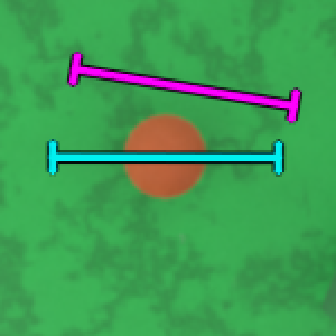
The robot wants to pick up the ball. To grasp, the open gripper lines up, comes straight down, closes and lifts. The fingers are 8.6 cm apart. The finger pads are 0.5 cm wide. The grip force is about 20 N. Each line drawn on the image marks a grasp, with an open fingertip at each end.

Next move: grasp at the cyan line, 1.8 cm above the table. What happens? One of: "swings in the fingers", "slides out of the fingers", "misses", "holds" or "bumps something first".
holds
